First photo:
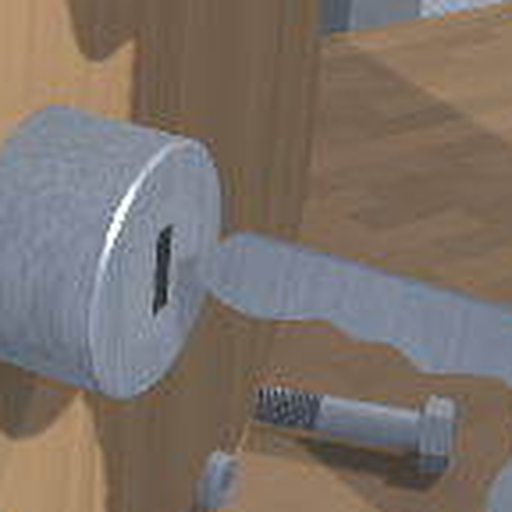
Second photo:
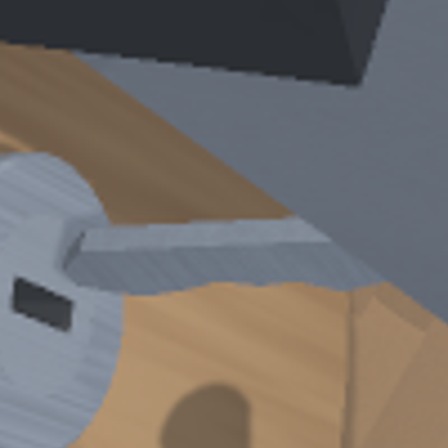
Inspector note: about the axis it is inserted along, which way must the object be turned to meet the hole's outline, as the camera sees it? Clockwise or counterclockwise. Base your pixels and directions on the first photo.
counterclockwise

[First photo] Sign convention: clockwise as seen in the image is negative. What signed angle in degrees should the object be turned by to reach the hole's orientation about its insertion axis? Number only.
15

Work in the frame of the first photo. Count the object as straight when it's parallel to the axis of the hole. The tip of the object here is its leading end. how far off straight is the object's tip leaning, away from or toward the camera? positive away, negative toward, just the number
-2°

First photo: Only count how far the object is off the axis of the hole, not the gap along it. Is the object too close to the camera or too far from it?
Too far

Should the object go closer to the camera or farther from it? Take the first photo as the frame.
Closer

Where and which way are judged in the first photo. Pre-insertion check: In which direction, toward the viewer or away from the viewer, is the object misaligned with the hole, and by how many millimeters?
Away from the viewer, 2 mm

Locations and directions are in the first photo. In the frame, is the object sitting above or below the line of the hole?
Above

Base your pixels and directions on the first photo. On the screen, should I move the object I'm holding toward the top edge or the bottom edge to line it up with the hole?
bottom
